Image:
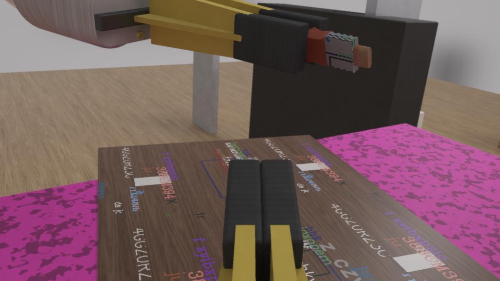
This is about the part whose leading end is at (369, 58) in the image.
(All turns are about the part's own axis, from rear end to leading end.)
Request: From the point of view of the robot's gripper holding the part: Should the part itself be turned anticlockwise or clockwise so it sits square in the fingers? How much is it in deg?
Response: anticlockwise, 20°
